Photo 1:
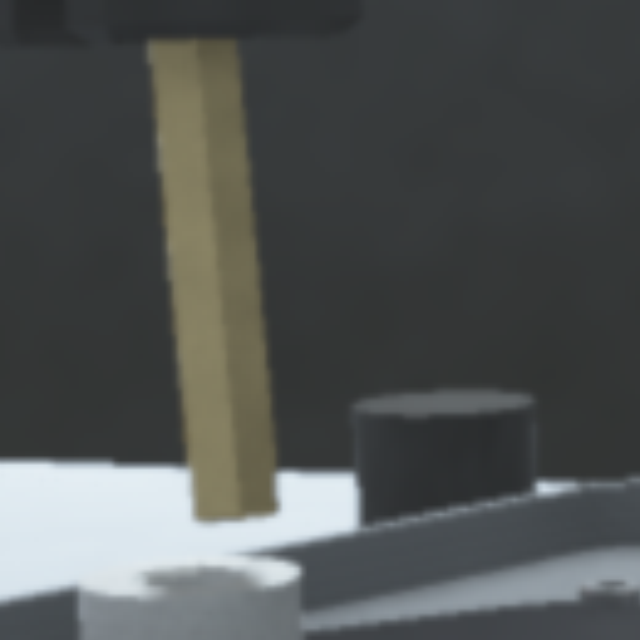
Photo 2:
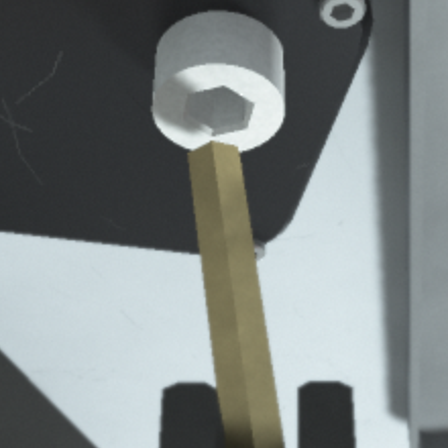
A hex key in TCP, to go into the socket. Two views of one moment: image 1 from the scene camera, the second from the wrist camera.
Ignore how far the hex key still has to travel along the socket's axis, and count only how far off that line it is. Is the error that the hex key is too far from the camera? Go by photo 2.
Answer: Yes
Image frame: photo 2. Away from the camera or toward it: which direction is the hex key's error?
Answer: Away from the camera.
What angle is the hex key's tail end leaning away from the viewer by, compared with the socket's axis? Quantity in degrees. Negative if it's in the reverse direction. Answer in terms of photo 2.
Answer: 1.0
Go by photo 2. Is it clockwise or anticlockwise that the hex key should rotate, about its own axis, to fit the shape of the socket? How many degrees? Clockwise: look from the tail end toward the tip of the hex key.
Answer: Clockwise, 14.4°
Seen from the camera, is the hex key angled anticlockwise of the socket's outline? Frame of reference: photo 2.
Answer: Yes
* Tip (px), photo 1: (236, 520)
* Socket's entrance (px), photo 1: (189, 576)
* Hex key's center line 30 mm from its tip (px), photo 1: (198, 107)
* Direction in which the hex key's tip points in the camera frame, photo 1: [0.10, 0.99, -0.11]
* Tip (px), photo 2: (213, 155)
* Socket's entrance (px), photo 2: (218, 111)
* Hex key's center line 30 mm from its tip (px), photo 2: (245, 383)
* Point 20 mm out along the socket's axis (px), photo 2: (213, 252)
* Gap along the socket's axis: 3.6 mm
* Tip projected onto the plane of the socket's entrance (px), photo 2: (214, 133)
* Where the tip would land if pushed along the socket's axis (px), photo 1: (238, 569)
